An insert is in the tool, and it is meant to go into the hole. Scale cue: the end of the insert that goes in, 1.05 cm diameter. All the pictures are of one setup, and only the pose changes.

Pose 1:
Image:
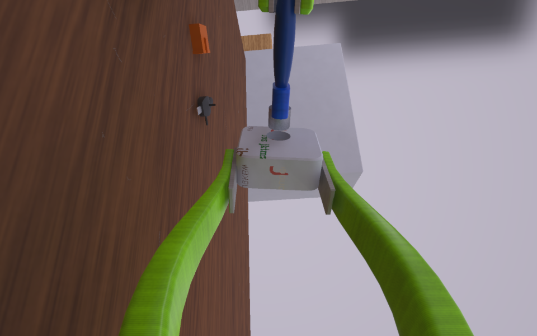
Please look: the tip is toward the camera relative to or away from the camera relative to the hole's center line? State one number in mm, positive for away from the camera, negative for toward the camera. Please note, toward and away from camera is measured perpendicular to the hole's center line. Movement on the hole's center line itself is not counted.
0.0

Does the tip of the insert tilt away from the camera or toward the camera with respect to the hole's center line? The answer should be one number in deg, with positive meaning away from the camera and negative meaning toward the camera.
0

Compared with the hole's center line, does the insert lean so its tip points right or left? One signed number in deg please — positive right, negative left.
0

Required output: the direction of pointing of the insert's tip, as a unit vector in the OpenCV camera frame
[-0.04, 0.87, 0.49]

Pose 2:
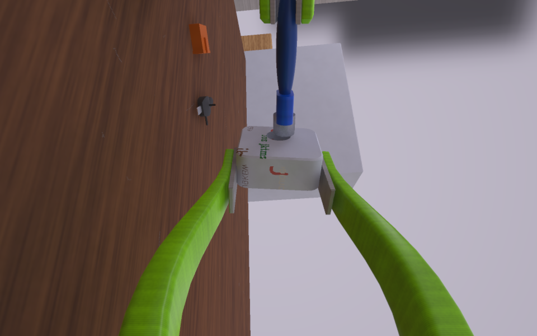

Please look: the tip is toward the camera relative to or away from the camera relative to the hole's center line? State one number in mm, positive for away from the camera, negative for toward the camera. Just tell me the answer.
-0.3

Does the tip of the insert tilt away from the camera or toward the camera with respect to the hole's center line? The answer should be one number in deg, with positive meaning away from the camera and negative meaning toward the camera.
-2

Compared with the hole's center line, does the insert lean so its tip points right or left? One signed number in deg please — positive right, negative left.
2

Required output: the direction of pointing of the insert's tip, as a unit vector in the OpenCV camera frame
[0.00, 0.89, 0.46]

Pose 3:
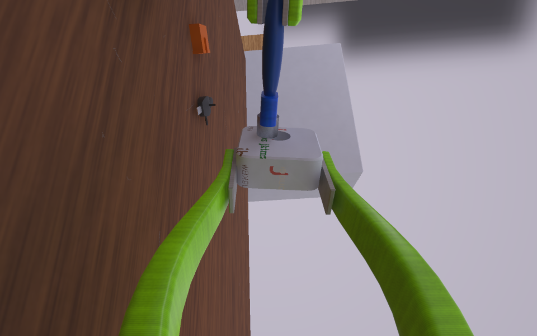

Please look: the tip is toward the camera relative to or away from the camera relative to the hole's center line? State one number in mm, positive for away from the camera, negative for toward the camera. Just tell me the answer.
-0.3

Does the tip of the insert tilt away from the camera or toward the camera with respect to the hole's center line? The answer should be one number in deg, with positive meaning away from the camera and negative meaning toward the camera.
-2

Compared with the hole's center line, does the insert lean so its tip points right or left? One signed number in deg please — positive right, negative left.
-1

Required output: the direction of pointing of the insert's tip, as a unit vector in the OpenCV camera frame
[-0.06, 0.89, 0.46]

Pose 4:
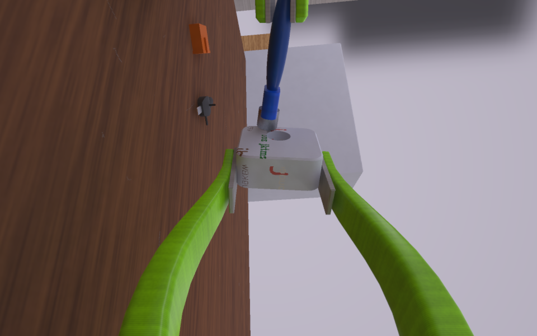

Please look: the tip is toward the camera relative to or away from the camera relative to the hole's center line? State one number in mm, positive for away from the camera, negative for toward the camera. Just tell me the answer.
8.2

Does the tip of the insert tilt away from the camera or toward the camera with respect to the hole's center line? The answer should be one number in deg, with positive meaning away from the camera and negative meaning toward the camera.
-1

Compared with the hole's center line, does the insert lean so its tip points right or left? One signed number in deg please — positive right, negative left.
-5

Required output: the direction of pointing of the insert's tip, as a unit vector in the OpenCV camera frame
[-0.14, 0.87, 0.48]

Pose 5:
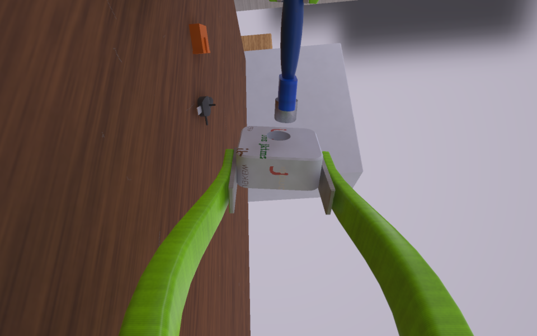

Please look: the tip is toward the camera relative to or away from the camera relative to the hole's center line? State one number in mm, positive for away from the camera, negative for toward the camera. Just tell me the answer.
0.5

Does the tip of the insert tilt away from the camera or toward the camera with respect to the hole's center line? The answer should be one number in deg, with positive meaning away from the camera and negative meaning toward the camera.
0

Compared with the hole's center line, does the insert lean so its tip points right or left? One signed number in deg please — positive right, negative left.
0

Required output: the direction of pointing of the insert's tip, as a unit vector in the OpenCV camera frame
[-0.04, 0.87, 0.49]
